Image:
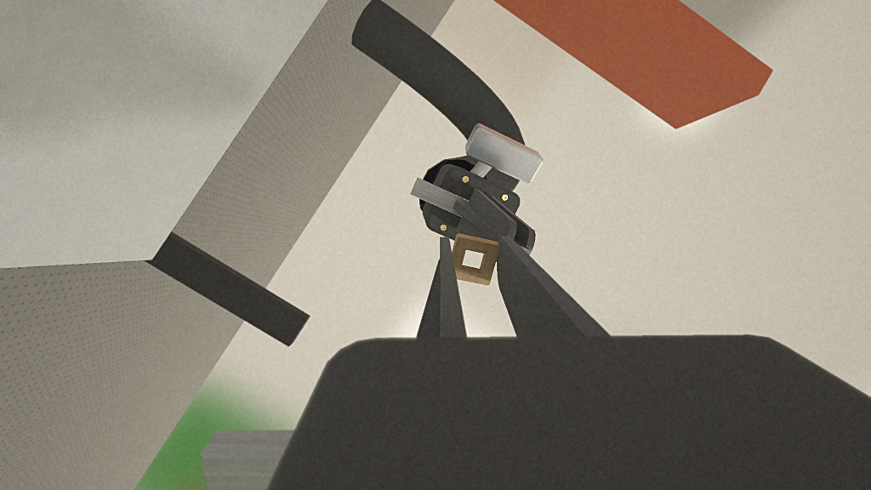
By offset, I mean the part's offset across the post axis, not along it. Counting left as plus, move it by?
-25.3 mm

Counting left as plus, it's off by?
25.3 mm

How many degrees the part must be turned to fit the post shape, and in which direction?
12° clockwise

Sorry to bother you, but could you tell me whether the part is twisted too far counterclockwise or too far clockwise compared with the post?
Counterclockwise

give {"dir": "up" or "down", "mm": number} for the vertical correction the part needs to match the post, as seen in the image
{"dir": "down", "mm": 1.9}

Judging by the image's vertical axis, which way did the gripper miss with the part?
Up

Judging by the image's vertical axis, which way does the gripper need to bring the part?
Down

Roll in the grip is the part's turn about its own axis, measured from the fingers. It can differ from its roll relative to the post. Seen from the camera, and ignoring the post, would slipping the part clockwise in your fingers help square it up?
No
